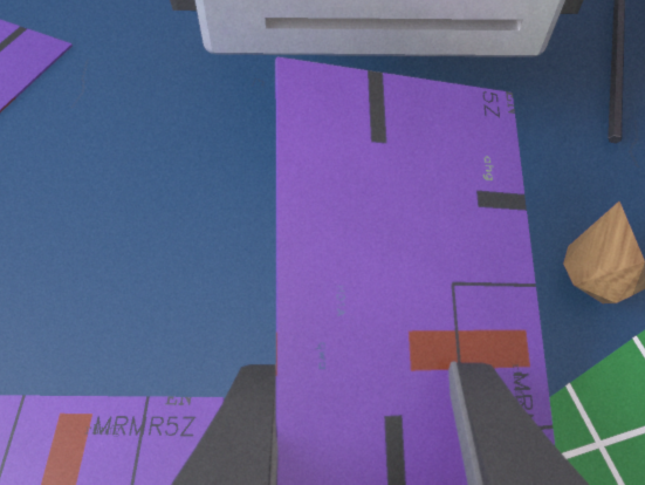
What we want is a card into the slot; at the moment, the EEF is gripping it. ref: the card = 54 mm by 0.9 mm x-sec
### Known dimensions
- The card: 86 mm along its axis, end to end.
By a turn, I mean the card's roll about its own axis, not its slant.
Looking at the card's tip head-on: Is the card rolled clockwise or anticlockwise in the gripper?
Anticlockwise
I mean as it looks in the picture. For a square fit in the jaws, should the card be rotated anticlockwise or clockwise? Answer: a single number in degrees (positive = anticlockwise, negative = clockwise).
18
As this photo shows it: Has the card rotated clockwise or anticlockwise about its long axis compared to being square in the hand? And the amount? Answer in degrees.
Clockwise, 18°
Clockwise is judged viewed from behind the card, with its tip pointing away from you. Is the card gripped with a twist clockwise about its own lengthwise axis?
Yes
